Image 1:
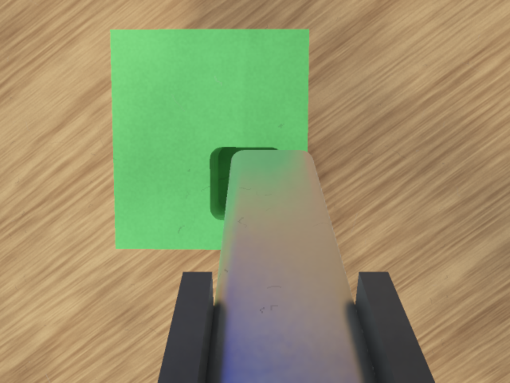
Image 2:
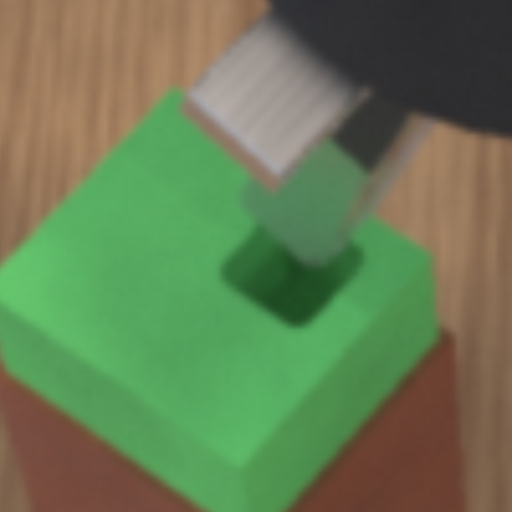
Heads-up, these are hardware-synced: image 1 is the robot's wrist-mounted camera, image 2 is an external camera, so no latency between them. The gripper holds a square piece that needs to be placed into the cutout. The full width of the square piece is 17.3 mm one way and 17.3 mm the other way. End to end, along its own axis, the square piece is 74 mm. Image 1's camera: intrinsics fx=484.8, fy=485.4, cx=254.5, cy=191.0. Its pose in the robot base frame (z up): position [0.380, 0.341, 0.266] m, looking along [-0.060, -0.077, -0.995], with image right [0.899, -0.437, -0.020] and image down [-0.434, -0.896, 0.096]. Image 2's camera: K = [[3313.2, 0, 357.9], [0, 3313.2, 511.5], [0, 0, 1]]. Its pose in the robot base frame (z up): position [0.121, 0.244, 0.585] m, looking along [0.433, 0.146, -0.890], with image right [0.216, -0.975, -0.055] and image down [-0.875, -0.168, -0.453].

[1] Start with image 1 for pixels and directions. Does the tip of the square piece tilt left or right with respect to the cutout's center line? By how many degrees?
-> Left, 1°

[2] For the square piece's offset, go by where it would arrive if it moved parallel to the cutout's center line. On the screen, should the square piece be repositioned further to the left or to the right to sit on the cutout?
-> It should be repositioned further to the left.

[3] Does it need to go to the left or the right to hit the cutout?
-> left

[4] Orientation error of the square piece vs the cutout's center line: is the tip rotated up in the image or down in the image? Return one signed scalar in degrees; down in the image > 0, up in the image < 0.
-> -20

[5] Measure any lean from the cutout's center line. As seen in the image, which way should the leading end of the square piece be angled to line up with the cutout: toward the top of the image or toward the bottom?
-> bottom
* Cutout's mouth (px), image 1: [246, 184]
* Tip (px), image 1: [271, 187]
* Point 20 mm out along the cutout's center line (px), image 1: [242, 192]
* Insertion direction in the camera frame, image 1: [0.02, -0.10, 1.00]
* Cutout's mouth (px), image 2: [292, 265]
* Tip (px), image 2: [310, 197]
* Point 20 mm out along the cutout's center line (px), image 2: [282, 195]
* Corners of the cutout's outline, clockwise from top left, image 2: [284, 197], [372, 255], [300, 334], [211, 275]
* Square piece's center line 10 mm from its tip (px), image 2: [324, 174]
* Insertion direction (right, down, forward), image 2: [0.06, 0.45, 0.89]
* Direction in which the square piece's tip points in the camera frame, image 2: [-0.23, 0.26, 0.94]
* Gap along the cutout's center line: 12 mm
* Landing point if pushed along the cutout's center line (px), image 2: [315, 238]
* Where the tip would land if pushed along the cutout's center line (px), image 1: [271, 183]

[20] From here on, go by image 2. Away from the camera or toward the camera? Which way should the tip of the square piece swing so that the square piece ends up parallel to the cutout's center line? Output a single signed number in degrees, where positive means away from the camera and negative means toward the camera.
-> -14

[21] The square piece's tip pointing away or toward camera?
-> away
